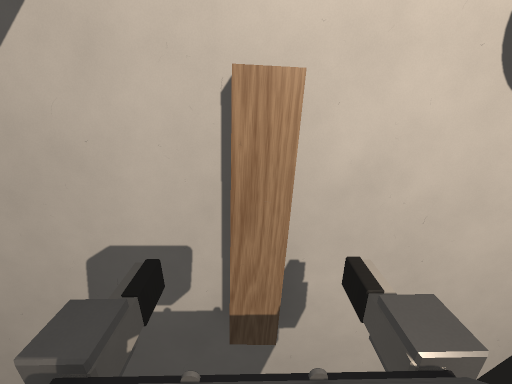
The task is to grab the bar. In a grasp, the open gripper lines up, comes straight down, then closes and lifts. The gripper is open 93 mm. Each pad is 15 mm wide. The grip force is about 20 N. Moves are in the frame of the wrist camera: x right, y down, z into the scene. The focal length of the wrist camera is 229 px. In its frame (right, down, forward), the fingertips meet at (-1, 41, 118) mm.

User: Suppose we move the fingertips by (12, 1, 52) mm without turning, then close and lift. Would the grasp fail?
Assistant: No.

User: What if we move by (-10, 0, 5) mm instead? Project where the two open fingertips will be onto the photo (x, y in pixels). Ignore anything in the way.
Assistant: (148, 269) and (321, 267)

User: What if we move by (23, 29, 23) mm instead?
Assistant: (215, 307) and (366, 305)

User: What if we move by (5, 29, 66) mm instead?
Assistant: (202, 280) and (318, 278)

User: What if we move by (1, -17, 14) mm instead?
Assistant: (174, 235) and (335, 233)
